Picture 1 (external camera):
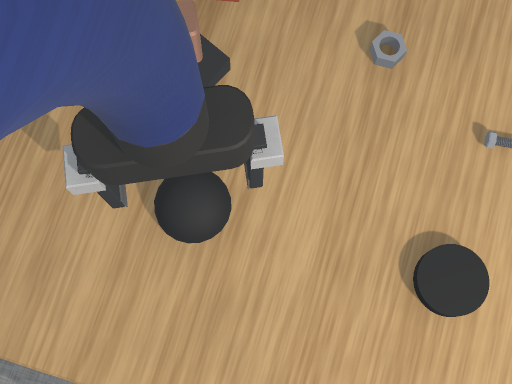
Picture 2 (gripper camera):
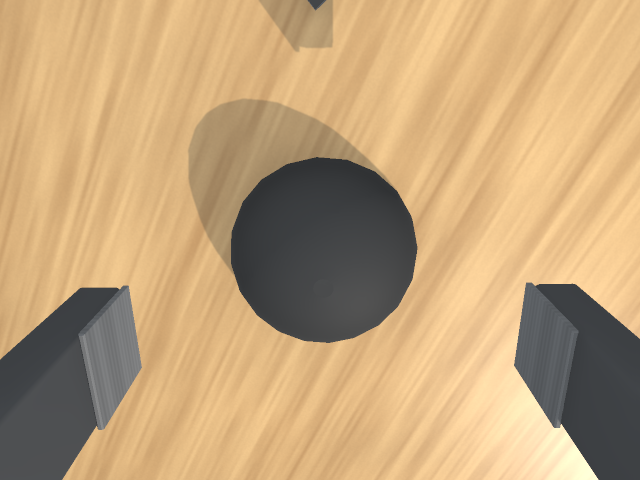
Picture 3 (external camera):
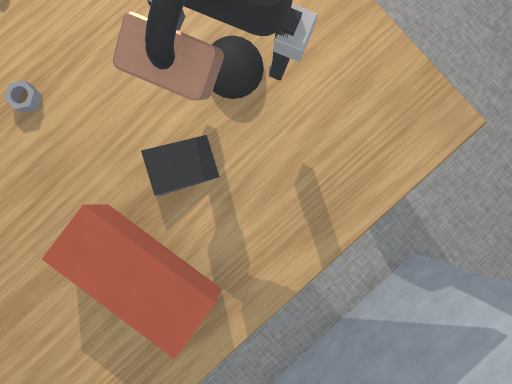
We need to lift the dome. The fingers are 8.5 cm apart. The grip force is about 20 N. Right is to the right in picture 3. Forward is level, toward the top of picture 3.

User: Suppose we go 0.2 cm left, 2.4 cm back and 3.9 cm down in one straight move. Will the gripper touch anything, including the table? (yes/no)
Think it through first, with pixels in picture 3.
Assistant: Path of the gripper's tip: (226, 46) to (228, 89)
Height above the table: 5.5 cm to 1.6 cm
Nothing is in the way.
Answer: no
